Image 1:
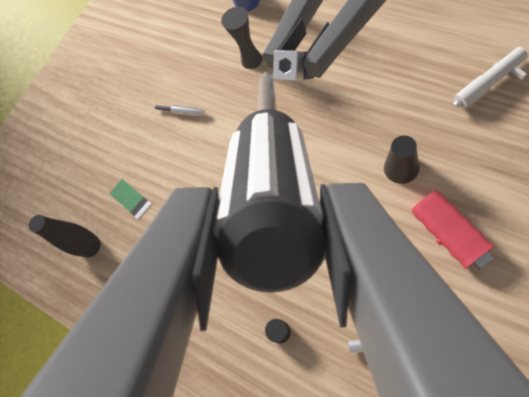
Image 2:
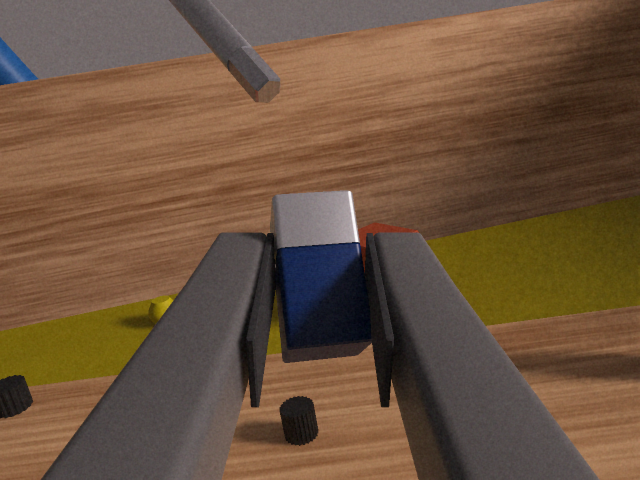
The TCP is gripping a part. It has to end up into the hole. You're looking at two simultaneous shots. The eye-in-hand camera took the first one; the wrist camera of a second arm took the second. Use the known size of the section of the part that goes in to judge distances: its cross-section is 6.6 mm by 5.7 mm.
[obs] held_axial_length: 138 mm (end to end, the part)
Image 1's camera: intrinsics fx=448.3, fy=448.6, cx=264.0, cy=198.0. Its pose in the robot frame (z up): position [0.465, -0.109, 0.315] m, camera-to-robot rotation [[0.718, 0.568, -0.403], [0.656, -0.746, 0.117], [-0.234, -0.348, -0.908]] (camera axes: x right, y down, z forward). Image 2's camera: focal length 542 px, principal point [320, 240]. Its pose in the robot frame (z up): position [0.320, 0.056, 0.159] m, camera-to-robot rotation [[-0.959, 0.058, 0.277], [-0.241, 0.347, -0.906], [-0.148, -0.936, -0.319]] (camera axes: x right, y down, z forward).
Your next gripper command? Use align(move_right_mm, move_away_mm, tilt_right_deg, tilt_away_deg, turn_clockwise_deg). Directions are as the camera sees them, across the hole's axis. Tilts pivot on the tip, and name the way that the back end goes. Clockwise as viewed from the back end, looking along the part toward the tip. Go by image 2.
align(4.7, -4.5, 29, -6, 2)
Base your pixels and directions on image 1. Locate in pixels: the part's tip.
[266, 79]
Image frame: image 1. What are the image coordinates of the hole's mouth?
[284, 65]
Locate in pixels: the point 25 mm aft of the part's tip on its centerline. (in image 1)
[266, 92]
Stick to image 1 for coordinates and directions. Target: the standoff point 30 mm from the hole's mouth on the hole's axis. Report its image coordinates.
[255, 66]
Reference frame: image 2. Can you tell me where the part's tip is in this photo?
[269, 91]
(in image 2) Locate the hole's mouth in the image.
[308, 209]
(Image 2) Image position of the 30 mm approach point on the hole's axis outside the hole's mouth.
[290, 62]
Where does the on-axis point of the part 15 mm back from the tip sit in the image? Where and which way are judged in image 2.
[228, 45]
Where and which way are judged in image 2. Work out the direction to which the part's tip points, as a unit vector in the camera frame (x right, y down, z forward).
[0.58, 0.73, -0.36]
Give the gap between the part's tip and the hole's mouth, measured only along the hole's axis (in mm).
27.3
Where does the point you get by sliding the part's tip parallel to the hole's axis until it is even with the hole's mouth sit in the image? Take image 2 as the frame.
[282, 222]
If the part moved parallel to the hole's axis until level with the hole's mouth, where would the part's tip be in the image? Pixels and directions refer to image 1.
[292, 76]
